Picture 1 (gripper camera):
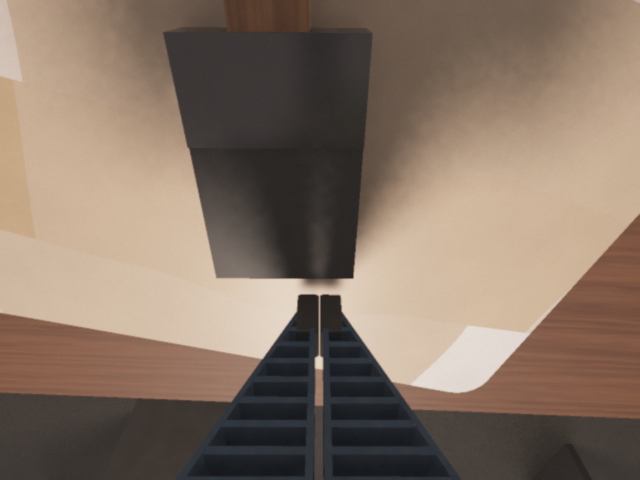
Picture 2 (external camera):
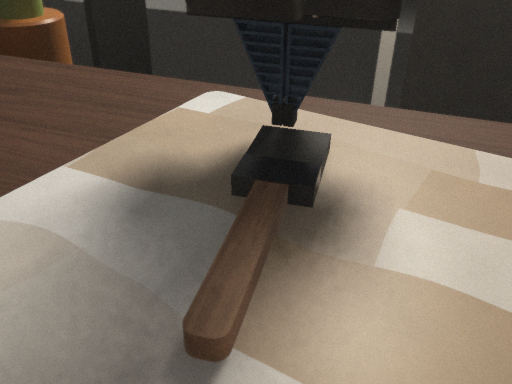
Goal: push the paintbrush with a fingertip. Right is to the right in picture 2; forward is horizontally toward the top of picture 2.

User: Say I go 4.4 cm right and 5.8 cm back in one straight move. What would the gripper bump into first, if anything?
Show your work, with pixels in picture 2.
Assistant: Path of the gripper's tip: (284, 122) to (364, 163)
Height above the table: 0.9 cm to 0.9 cm
After 1.6 cm, a finger hits the paintbrush at (289, 128).
Answer: The paintbrush
